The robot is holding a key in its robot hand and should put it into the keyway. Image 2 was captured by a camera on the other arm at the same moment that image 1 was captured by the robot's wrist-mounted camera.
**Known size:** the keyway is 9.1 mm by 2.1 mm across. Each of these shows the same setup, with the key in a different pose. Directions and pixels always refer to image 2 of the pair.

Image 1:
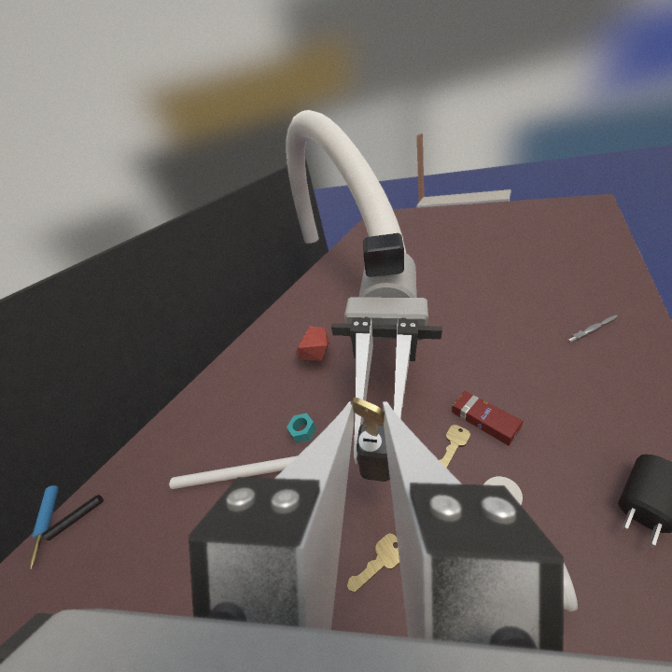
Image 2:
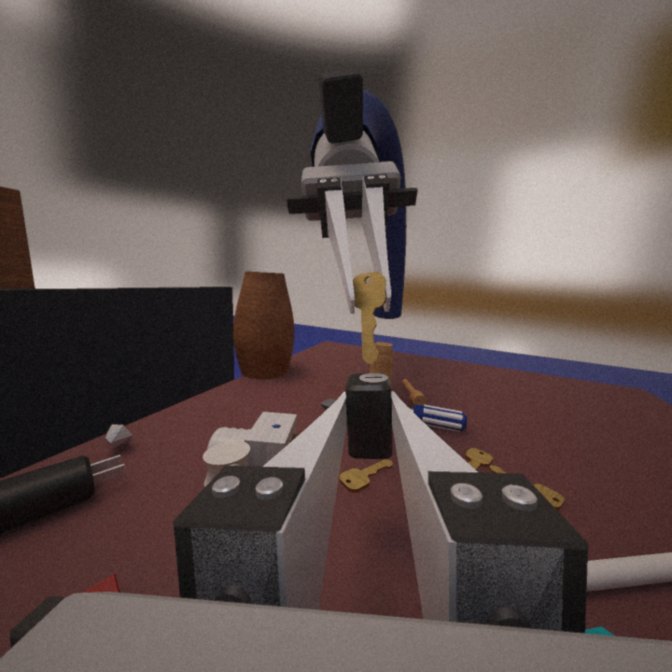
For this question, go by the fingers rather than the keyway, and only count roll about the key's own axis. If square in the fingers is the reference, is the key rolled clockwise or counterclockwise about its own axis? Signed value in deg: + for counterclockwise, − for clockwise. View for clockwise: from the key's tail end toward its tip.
-26.1

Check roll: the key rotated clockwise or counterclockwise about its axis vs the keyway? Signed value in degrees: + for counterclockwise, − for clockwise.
-19.9

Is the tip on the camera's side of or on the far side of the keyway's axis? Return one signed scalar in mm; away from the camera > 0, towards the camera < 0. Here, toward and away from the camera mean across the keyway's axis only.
-0.8

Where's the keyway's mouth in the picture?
[373, 377]

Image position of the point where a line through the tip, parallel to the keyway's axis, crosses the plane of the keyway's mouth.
[371, 378]

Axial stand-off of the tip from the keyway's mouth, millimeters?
7.6 mm

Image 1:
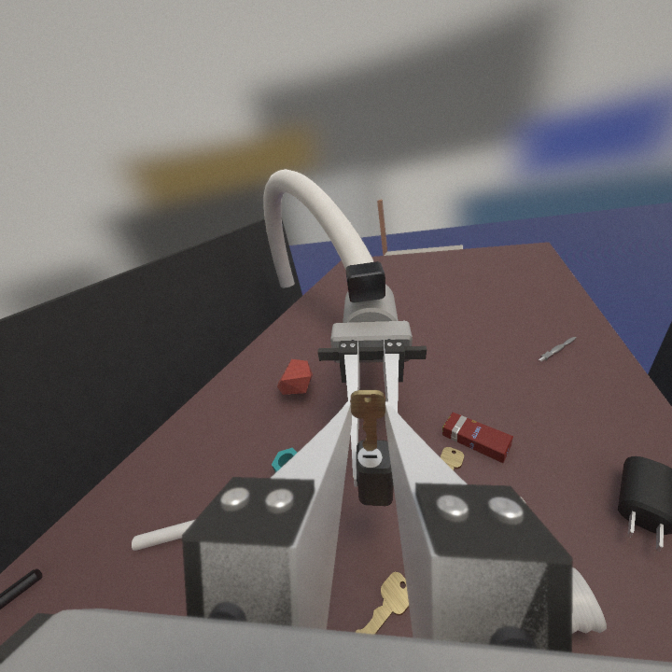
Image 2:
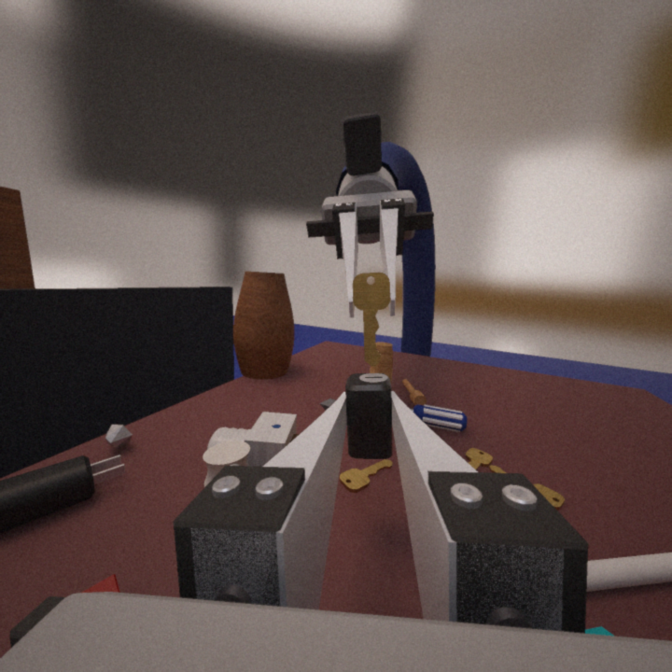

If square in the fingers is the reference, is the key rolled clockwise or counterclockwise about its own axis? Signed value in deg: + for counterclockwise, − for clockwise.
0.0

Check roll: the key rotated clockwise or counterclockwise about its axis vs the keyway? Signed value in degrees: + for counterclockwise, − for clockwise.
0.0

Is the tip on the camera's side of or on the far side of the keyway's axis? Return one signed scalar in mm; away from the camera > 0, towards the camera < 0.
0.0

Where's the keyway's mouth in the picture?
[373, 377]

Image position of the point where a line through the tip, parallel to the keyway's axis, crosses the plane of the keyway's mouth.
[373, 377]

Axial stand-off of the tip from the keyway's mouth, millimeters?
6.5 mm

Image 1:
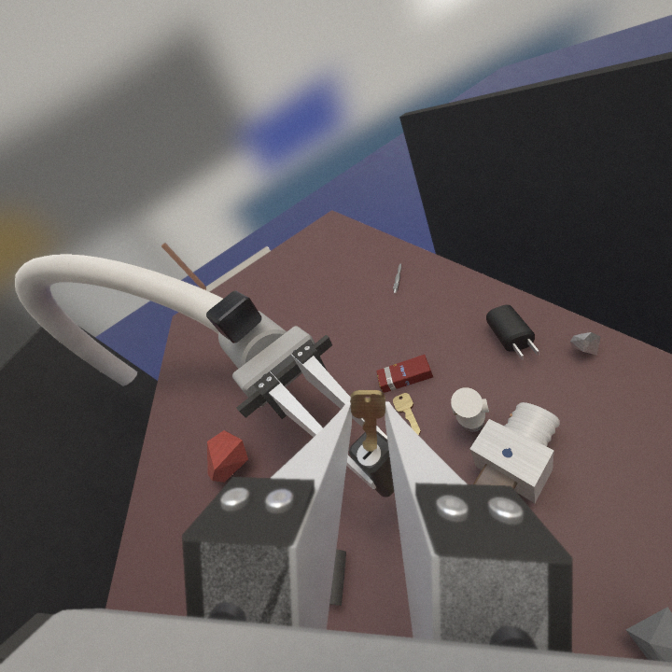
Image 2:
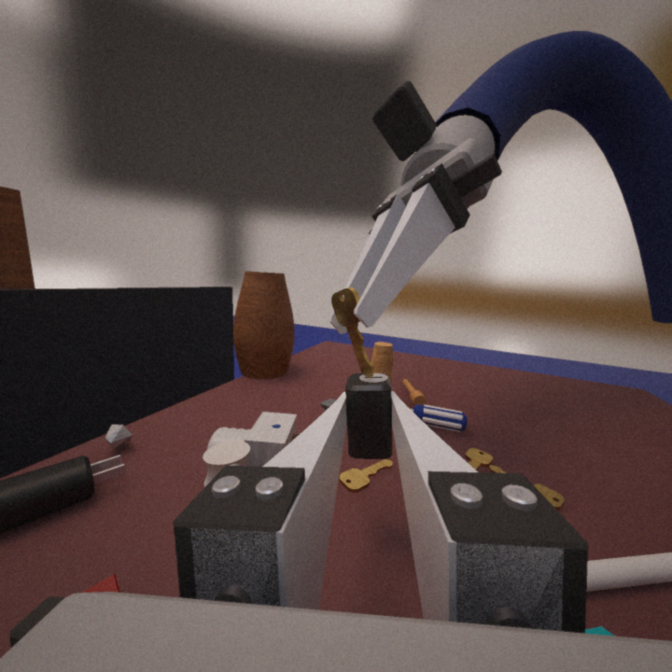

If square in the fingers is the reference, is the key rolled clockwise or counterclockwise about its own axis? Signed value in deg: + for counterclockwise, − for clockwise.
0.0

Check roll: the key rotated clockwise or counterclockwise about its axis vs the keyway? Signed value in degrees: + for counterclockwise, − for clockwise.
-42.1

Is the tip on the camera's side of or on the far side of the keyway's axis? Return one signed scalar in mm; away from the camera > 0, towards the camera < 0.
-0.9

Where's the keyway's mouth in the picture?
[373, 377]

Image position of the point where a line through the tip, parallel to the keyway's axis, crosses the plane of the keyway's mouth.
[370, 378]

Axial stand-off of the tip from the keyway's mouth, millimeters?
0.6 mm

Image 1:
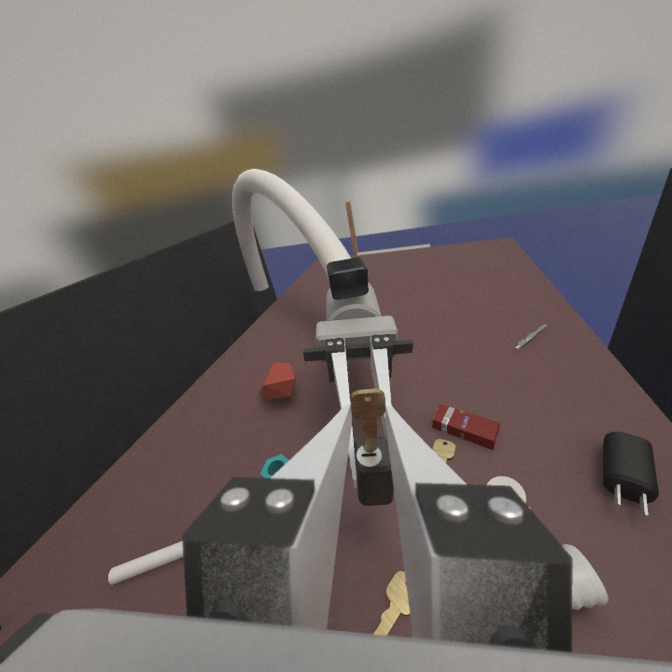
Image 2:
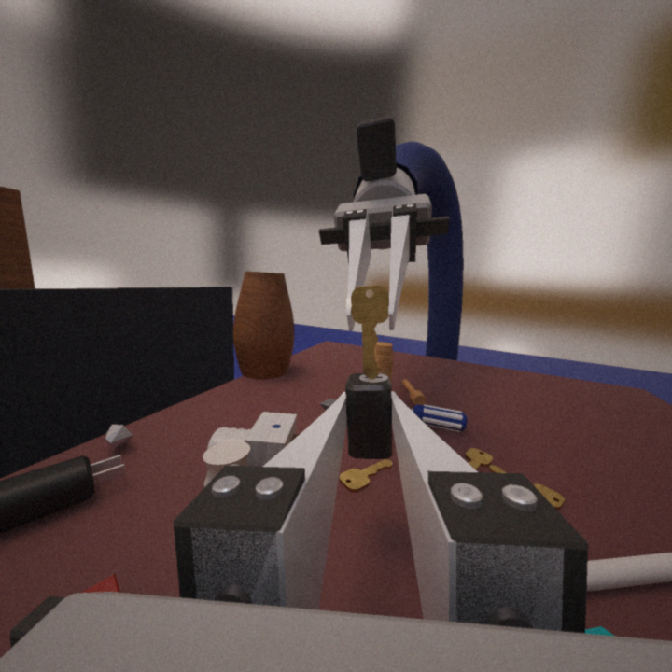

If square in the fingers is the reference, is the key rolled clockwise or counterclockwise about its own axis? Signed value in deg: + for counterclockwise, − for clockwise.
6.8

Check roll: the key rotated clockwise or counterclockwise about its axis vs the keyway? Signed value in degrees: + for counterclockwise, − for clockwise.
0.8

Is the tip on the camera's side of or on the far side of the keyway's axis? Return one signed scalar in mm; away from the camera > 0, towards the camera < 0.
-2.3

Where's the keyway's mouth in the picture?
[373, 377]

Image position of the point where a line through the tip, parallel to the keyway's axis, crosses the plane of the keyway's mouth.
[372, 378]

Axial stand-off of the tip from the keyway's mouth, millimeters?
0.2 mm

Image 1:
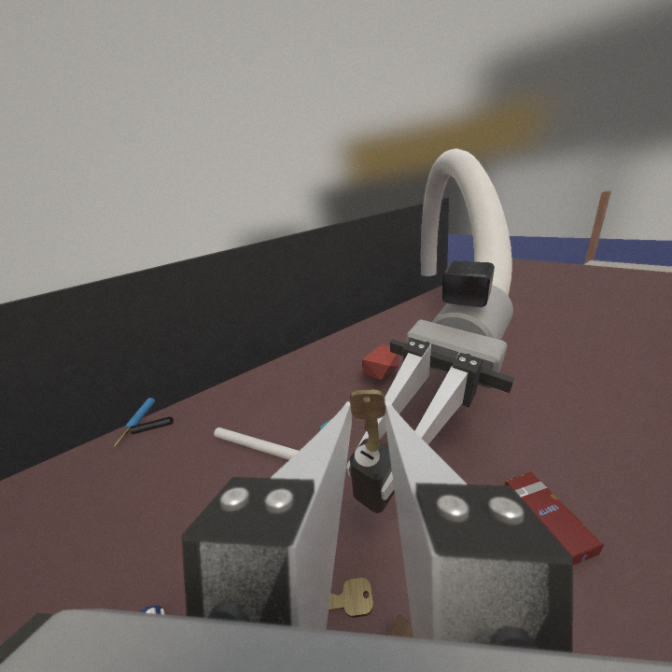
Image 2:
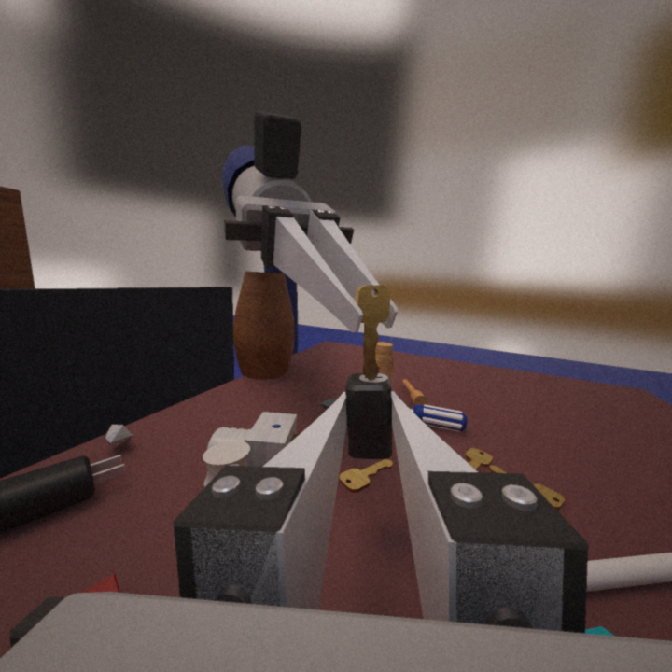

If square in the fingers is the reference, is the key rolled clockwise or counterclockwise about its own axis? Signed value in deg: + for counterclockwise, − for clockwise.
-0.9

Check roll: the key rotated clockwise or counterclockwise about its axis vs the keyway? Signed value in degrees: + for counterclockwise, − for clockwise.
33.0

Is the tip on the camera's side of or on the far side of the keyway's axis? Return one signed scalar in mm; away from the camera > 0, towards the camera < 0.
-4.5

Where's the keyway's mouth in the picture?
[373, 377]

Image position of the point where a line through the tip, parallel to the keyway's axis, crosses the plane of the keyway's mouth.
[371, 380]

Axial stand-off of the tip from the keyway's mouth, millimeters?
0.4 mm
